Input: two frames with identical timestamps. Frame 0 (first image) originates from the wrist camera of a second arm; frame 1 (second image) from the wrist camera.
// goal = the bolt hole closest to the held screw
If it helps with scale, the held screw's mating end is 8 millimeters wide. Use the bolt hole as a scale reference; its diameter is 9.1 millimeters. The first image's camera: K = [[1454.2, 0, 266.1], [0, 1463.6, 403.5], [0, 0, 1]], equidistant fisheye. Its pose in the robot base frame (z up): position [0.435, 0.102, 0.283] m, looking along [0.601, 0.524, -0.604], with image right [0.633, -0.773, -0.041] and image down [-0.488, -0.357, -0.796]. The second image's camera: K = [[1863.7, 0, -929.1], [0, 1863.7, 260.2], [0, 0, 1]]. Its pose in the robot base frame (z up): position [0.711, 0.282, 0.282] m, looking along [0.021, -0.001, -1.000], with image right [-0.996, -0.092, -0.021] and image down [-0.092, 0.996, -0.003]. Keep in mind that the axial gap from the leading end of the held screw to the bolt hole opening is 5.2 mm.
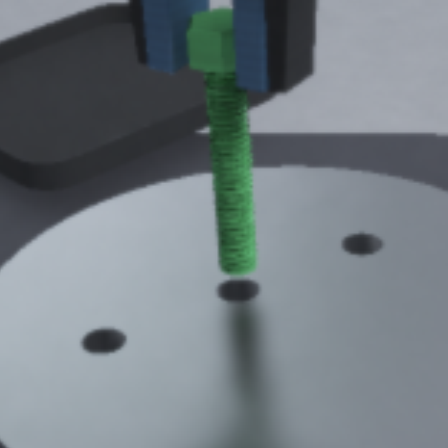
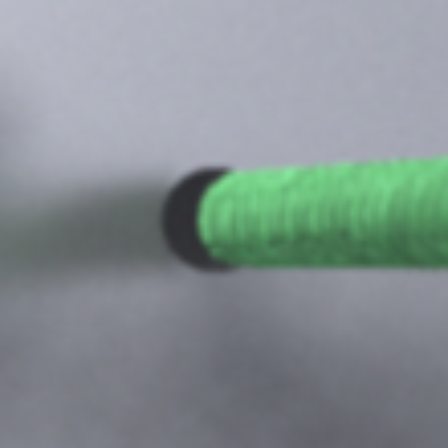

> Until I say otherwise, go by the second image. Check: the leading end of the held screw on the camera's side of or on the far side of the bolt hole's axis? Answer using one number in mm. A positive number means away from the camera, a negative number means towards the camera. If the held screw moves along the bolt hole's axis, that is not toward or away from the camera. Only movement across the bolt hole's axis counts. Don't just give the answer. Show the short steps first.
The second image: leading end at (245, 219), bolt hole at (215, 220)
The first image: leading end at (238, 266), bolt hole at (238, 290)
Let g be the gap along the axis, d the offset away from the second image's camera, and s the offset downward in the second image
s ≈ 0.0 mm
In the second image it looks 2.1 mm out along the axis: 0.51 g + 0.86 d = 2.1
In the first image it looks 4.7 mm out along the axis: 0.84 g - 0.44 d + 0.31 s = 4.7
Solving: g = 5.2 mm, d = -0.7 mm
So: -0.7

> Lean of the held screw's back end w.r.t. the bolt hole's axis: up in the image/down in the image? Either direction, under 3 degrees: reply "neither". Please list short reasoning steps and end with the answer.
Leading end at (245, 219)
20 mm back along its center line: (417, 214)
If it were straight, that would be at (417, 212)
The difference has a component of 2.0 px down in the image
At about 14.15 px/mm, that's 2.0 / 14.15 = 0.1 mm
Its back end leans asin(0.1 / 20) = 0° that way
So: neither
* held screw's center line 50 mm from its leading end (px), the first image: (222, 35)
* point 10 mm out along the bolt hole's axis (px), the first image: (235, 247)
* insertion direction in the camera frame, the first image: [0.04, 0.80, 0.60]
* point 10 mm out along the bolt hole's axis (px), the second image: (290, 216)
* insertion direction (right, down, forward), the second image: [0.02, 0.00, 1.00]
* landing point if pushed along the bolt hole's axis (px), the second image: (207, 220)
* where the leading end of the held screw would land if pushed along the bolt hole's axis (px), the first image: (239, 288)
